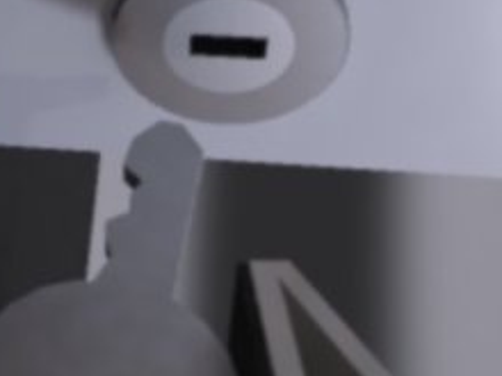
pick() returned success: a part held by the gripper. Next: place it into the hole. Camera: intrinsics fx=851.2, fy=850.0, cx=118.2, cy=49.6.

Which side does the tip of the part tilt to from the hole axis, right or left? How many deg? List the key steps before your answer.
Tip at (170, 130)
20 mm back along its center line: (126, 301)
If it were straight, that would be at (159, 305)
The difference has a component of 33.5 px left
At about 11.73 px/mm, that's 33.5 / 11.73 = 2.9 mm
Its back end leans asin(2.9 / 20) = 8° that way, so its tip points right
So: right, 8°

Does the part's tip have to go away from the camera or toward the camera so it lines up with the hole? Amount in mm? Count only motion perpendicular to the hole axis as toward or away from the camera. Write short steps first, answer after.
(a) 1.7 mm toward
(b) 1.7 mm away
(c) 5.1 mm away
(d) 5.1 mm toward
Tip at (170, 130), hole at (228, 46)
Gap along the axis ≈ 7.5 mm
Pushed straight in, it lands at (174, 79)
Its miss has a component of 34.6 px away from the camera
Scale that way ≈ 6.84 px/mm
Offset = 34.6 / 6.84 = 5.1 mm
So: d
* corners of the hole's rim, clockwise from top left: (190, 33), (268, 37), (265, 59), (188, 55)
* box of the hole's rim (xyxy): [188, 33, 268, 59]
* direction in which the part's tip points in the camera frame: [0.23, -0.67, 0.71]
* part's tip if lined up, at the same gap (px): (228, 98)
